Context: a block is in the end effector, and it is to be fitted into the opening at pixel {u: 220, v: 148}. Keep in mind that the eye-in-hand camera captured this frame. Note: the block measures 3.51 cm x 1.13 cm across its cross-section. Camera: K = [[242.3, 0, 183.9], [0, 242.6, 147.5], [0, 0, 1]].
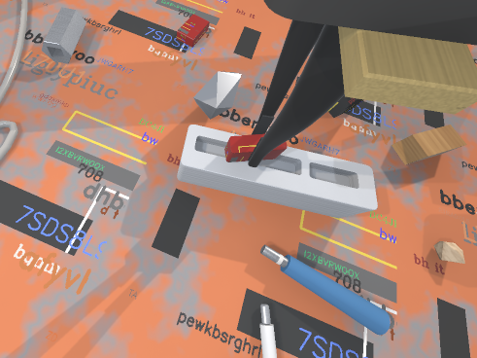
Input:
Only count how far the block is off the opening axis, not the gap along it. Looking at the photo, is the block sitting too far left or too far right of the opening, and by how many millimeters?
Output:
Too far right, 20.5 mm

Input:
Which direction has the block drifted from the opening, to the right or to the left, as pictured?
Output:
It has drifted to the right.

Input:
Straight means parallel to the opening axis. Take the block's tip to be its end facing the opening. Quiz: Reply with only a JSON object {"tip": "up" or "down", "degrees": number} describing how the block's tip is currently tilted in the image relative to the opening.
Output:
{"tip": "up", "degrees": 4}

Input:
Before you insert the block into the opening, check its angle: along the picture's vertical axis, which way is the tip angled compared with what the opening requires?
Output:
Up

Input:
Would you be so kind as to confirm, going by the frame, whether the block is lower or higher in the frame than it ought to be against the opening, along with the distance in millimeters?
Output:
Lower, 3.8 mm

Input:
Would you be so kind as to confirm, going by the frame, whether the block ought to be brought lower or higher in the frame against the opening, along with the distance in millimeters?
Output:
Higher, 3.8 mm

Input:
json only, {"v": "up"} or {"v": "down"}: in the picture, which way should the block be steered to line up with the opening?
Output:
{"v": "up"}

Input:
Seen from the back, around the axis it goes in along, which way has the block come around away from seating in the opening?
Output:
Counterclockwise

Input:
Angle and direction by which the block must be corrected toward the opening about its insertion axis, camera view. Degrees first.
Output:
16° clockwise

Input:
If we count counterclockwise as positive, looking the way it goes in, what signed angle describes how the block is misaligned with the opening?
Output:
16°

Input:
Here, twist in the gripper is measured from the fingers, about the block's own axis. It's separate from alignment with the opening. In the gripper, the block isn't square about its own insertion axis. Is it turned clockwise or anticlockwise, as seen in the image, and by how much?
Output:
anticlockwise, 16°

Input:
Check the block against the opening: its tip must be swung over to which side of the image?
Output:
Left

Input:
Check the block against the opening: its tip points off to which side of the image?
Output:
Right
